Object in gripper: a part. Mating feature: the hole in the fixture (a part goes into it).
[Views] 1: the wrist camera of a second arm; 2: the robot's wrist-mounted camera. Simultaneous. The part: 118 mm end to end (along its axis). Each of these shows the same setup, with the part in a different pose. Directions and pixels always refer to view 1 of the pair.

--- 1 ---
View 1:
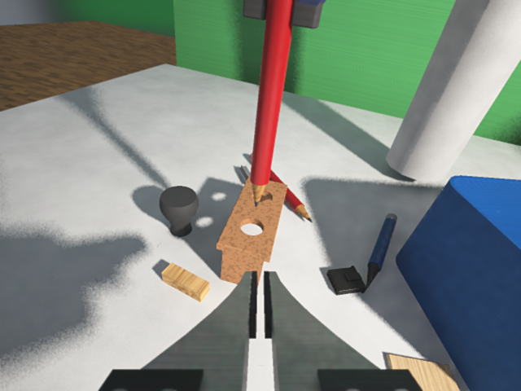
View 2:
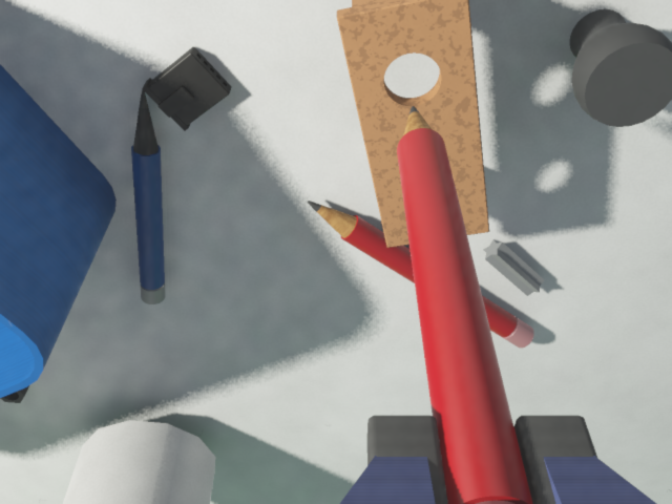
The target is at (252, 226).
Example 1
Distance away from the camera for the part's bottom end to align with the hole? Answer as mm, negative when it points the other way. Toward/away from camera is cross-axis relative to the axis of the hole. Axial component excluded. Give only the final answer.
2.6
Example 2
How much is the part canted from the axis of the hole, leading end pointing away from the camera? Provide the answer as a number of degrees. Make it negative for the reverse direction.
0
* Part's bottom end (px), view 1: (256, 206)
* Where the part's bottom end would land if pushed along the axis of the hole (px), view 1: (252, 229)
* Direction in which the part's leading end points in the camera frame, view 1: [-0.11, 0.78, 0.61]

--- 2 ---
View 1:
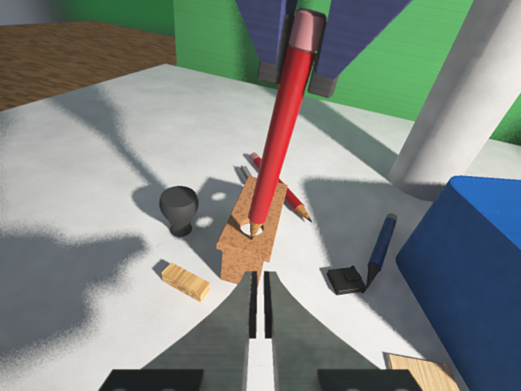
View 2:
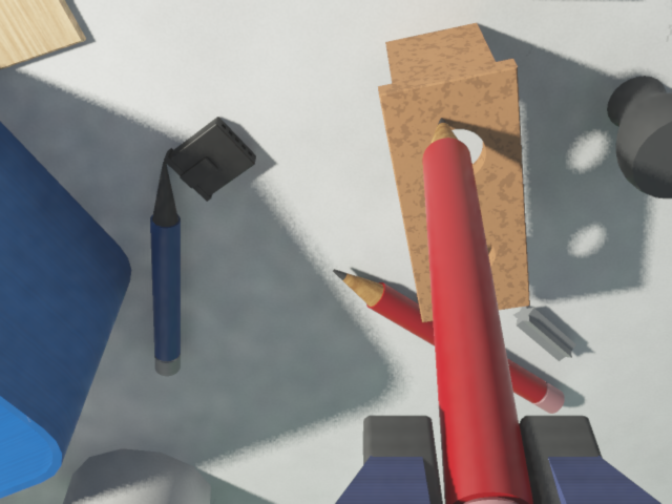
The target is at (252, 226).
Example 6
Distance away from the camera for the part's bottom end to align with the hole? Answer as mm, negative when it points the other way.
11.4
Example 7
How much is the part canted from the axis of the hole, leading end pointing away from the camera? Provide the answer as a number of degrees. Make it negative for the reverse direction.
1
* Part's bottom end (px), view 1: (251, 239)
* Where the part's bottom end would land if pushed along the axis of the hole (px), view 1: (251, 239)
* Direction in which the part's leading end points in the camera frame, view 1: [-0.20, 0.75, 0.63]

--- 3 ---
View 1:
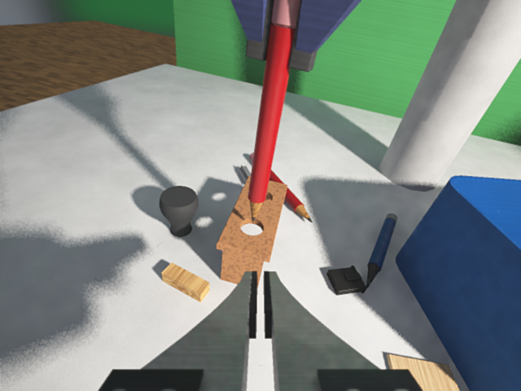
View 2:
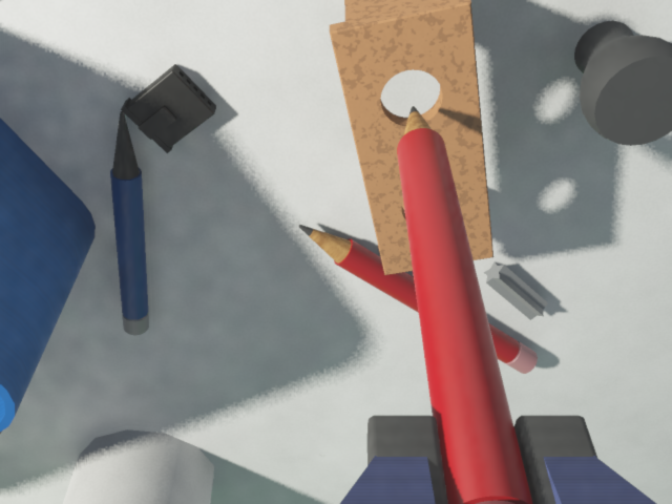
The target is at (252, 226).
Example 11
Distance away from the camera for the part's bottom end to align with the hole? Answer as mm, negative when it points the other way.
0.0
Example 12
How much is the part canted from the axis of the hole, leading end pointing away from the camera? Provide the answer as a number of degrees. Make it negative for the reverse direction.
0
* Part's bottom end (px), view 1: (252, 221)
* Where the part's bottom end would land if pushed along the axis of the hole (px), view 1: (252, 226)
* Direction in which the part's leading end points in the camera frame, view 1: [-0.13, 0.78, 0.61]

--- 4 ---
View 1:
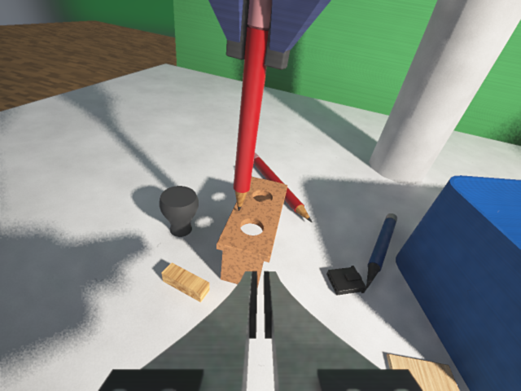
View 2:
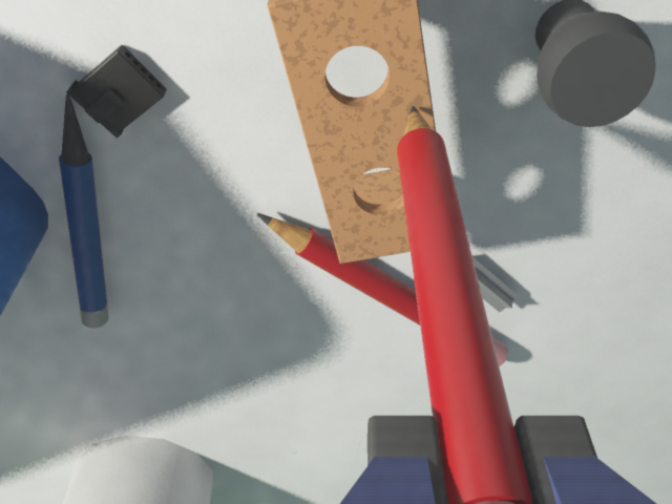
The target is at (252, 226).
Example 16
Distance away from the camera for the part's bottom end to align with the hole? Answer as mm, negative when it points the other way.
-12.0
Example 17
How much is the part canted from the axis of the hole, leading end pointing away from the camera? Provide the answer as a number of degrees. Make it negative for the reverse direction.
0
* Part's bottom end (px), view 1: (238, 210)
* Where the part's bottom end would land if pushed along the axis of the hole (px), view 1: (238, 212)
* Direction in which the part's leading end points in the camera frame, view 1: [-0.13, 0.78, 0.61]
